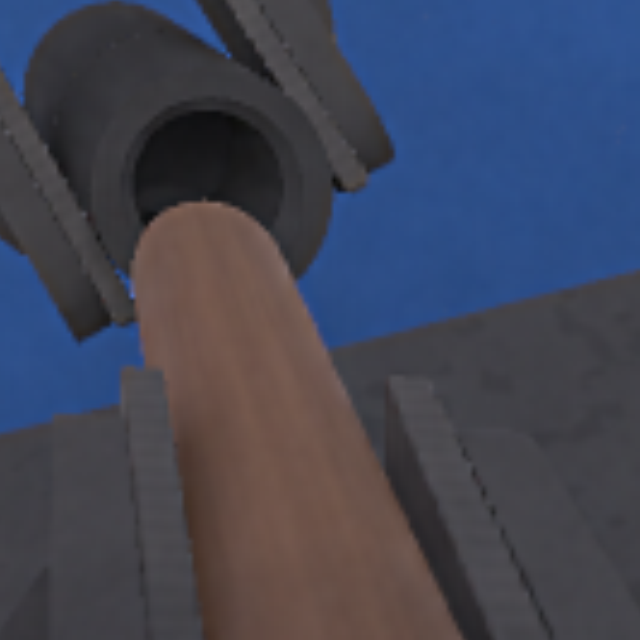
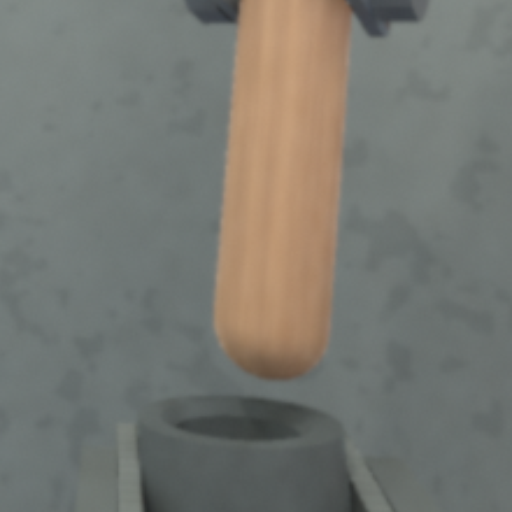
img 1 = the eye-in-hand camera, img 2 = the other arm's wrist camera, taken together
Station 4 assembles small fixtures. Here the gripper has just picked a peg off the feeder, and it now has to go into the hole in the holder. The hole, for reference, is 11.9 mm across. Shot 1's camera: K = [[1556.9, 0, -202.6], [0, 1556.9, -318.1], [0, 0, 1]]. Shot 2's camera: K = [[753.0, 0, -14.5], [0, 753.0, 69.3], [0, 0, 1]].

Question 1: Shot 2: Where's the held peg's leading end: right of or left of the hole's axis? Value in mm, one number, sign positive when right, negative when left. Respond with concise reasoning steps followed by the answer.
Leading end at (265, 377), hole at (236, 418)
Gap along the axis ≈ 3.3 mm
Pushed straight in, it lands at (268, 412)
Its miss has a component of 33.0 px right
Scale that way ≈ 10.73 px/mm
Offset = 33.0 / 10.73 = 3.1 mm
Final answer: 3.1
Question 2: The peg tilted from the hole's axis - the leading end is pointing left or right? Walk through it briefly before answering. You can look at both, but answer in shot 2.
Leading end at (265, 377)
30 mm back along its center line: (288, 83)
If it were straight, that would be at (243, 84)
The difference has a component of 45.2 px right
At about 9.98 px/mm, that's 45.2 / 9.98 = 4.5 mm
Its rear end leans asin(4.5 / 30) = 9° that way, so its leading end points left
Final answer: left
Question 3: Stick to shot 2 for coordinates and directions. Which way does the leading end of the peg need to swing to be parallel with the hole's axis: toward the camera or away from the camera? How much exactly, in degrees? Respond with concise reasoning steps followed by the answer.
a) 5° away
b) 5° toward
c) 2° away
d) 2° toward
If it were straight, the peg would be seen about 79° from end-on
It's seen about 77° from end-on
Its rear end leans 79 - 77 = 2° toward the camera, so its leading end points away from the camera
Final answer: d
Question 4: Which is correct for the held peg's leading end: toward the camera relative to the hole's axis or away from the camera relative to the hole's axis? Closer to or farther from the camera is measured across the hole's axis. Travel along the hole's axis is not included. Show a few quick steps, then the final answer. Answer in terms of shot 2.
Shot 2: leading end at (265, 377), hole at (236, 418)
Shot 1: leading end at (201, 257), hole at (212, 190)
Let g be the gap along the axis, d the offset away from shot 2's camera, and s the offset to the right in shot 2
s ≈ 3.1 mm
In shot 2 it looks 4.0 mm out along the axis: 0.97 g + 0.24 d = 4.0
In shot 1 it looks 2.7 mm out along the axis: 0.34 g + 0.86 d - 0.38 s = 2.7
Solving: g = 3.3 mm, d = 3.2 mm
Final answer: away
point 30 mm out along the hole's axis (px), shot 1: (346, 324)
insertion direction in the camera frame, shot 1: [0.00, 0.06, 1.00]
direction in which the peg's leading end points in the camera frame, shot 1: [0.16, 0.04, 0.99]
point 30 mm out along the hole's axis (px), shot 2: (214, 112)
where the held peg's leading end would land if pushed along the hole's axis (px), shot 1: (190, 244)
